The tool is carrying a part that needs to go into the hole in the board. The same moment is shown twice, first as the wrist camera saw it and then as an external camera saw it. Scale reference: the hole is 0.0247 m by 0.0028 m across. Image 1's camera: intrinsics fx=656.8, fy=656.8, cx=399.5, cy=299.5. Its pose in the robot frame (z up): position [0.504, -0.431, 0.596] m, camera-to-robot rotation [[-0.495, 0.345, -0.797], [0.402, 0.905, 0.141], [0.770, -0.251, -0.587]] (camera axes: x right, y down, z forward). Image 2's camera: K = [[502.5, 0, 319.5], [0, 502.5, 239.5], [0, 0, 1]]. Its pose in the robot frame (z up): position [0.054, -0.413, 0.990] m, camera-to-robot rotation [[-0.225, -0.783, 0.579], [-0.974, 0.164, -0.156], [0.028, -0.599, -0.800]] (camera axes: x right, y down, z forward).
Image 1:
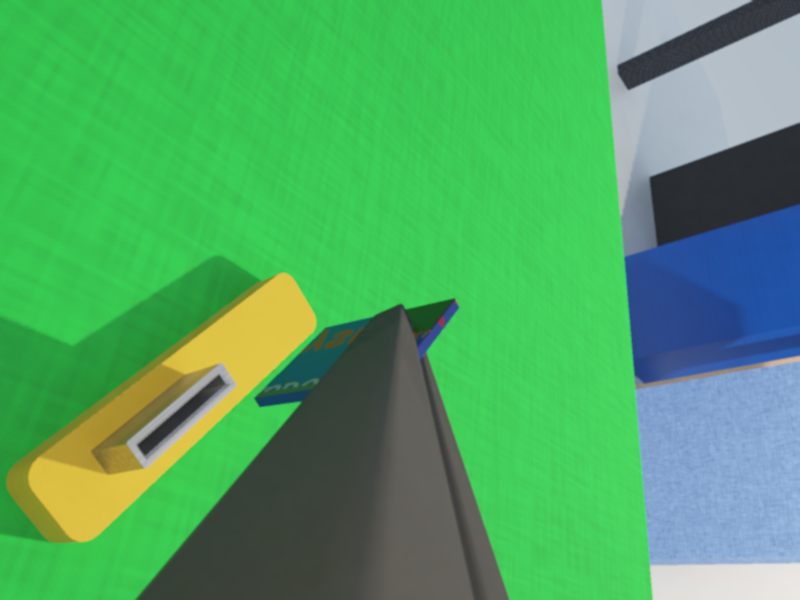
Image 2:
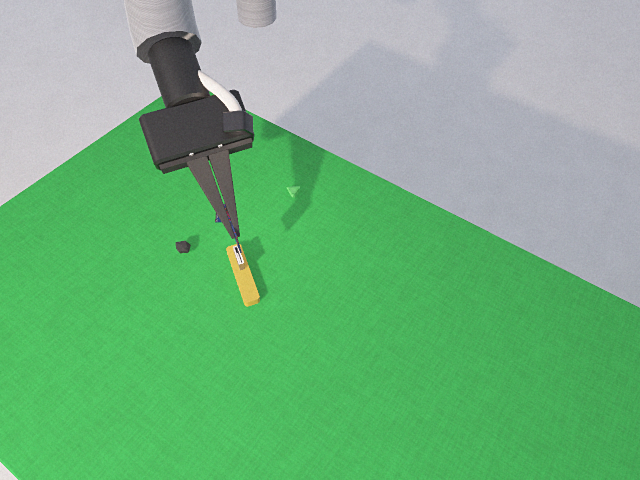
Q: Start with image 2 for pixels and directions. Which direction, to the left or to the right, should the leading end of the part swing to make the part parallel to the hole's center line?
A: Left

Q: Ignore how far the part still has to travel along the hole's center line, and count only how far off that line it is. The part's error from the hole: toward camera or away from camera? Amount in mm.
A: Toward camera, 7.0 mm.

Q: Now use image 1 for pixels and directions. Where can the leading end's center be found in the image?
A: (293, 364)

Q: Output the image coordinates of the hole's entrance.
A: (186, 411)

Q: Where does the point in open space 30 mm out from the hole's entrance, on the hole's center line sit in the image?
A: (282, 386)

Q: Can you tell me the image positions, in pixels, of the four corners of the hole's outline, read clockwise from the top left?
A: (138, 444), (220, 373), (227, 383), (146, 455)

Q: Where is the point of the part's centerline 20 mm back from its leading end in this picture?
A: (373, 349)

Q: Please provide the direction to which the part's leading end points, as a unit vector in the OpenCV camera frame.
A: [-0.79, 0.19, 0.59]

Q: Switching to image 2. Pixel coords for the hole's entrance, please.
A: (238, 254)

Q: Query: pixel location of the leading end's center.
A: (238, 245)

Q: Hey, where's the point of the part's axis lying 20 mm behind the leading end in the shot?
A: (235, 235)

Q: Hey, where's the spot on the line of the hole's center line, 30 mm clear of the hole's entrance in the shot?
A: (235, 240)

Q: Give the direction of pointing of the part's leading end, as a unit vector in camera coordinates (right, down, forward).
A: [0.04, 0.60, 0.80]

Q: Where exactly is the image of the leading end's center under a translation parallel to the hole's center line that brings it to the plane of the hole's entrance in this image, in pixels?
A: (240, 259)

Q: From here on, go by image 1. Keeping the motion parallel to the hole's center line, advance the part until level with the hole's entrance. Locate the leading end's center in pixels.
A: (207, 389)
